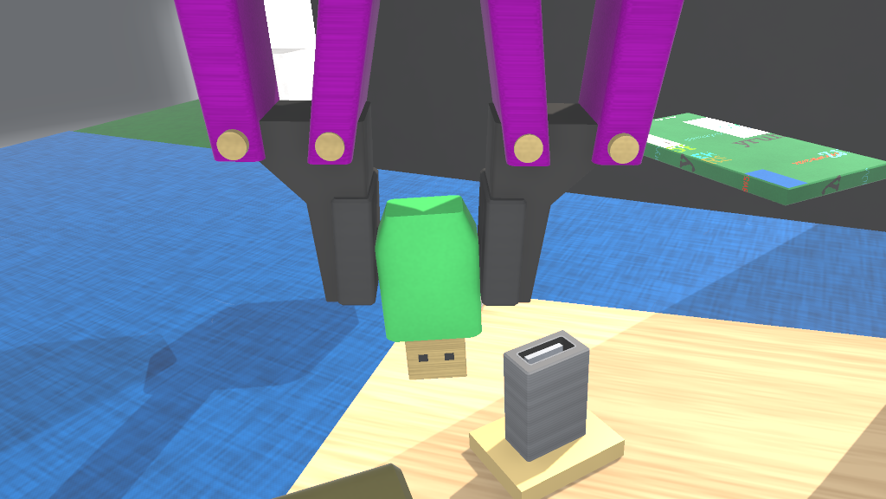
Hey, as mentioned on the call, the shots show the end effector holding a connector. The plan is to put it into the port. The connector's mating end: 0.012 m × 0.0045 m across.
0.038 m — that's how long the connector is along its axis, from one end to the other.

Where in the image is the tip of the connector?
[438, 371]

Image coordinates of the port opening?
[546, 350]

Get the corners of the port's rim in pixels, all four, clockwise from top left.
[517, 353], [561, 336], [575, 346], [530, 364]

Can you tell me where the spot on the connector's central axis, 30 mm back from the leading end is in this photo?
[427, 246]

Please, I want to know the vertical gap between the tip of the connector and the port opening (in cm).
0.14 cm

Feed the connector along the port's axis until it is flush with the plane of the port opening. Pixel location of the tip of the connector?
[438, 377]

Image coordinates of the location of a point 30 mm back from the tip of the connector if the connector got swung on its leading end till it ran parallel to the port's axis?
[427, 241]

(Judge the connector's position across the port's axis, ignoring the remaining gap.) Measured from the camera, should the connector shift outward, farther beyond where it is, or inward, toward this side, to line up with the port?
Outward

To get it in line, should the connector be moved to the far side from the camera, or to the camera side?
To the far side from the camera, 9.2 mm.

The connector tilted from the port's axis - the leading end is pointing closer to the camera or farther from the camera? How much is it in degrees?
Farther, 4°

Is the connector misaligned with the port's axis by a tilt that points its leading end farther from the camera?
Yes

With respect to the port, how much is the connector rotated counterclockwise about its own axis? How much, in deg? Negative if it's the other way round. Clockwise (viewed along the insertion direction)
-28

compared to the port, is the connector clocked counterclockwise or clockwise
clockwise
